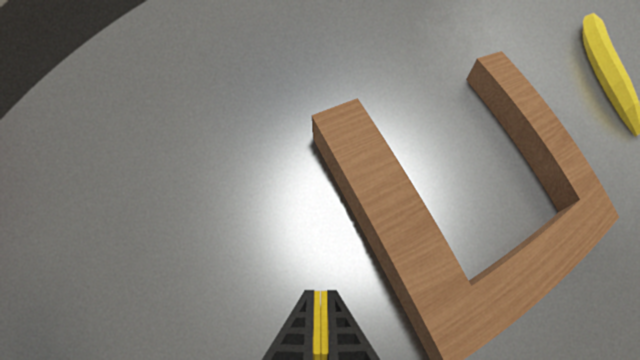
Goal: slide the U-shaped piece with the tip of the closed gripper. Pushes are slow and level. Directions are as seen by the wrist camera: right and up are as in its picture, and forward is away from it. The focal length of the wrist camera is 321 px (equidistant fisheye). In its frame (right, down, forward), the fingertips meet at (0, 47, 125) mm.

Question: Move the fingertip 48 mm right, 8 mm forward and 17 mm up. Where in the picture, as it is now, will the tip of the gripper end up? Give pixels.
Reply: (429, 247)

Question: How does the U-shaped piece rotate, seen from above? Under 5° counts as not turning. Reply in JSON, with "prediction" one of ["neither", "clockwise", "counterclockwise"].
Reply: {"prediction": "neither"}

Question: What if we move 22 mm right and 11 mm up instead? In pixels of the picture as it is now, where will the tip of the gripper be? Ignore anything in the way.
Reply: (374, 270)

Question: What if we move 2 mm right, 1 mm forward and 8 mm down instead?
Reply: (325, 312)

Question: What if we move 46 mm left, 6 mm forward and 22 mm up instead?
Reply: (214, 238)

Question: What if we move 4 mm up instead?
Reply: (319, 286)
